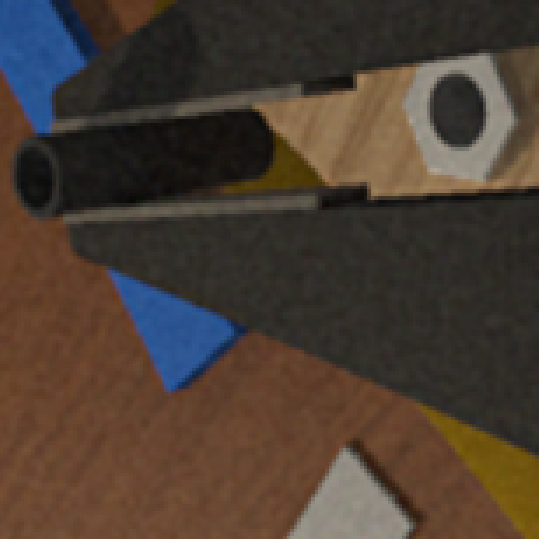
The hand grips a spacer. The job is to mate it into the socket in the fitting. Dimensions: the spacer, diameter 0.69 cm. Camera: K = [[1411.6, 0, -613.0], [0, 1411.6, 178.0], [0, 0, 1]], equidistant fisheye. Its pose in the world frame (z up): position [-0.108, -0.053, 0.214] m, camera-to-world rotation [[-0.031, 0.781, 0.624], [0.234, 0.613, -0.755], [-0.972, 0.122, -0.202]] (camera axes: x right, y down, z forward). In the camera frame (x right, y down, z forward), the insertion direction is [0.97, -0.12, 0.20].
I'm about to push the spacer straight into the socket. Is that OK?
Yes. It's lined up and straight, so slide it straight in.
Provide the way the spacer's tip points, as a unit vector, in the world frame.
[0.00, 0.00, -1.00]
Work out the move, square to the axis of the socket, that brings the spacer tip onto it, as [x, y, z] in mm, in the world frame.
[0.6, -0.1, 0.0]
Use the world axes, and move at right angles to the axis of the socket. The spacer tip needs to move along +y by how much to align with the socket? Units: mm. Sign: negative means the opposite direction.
-0.1
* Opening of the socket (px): (457, 110)
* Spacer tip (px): (248, 143)
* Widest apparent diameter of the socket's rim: 78 px
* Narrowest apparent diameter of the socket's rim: 58 px
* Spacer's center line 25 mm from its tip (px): (45, 176)
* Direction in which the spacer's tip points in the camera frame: [0.97, -0.12, 0.20]
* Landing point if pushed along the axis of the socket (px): (460, 106)
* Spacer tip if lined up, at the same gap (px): (246, 148)
